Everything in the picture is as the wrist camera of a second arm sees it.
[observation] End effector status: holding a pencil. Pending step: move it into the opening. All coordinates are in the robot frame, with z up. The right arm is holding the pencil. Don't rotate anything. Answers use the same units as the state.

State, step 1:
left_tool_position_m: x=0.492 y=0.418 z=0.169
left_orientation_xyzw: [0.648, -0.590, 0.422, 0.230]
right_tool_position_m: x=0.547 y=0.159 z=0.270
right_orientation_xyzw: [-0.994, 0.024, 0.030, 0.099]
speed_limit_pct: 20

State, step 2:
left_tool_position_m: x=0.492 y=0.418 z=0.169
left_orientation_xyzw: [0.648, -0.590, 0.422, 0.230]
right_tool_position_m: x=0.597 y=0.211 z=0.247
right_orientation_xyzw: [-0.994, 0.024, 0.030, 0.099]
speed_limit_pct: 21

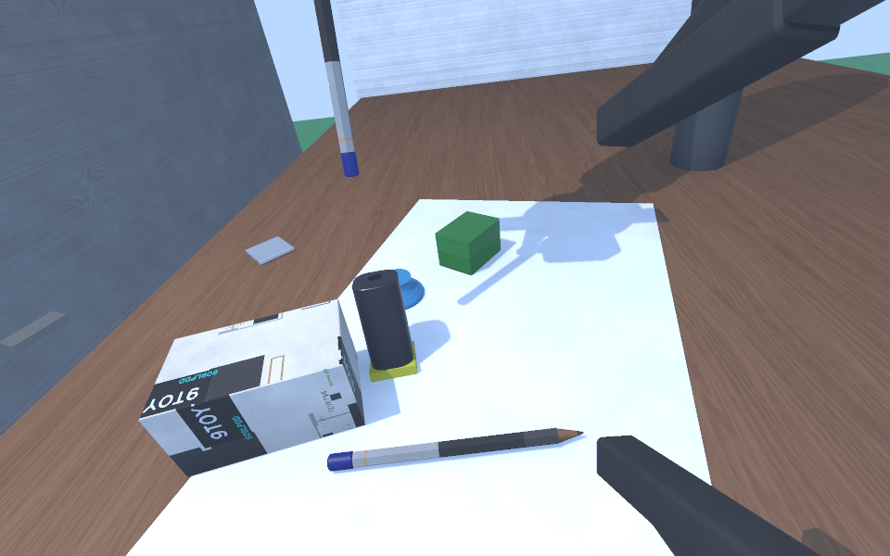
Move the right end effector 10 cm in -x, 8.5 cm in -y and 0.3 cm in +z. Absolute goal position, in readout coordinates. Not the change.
x=0.497 y=0.126 z=0.250
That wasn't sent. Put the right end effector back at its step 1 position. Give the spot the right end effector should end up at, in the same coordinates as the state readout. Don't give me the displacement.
x=0.547 y=0.159 z=0.270
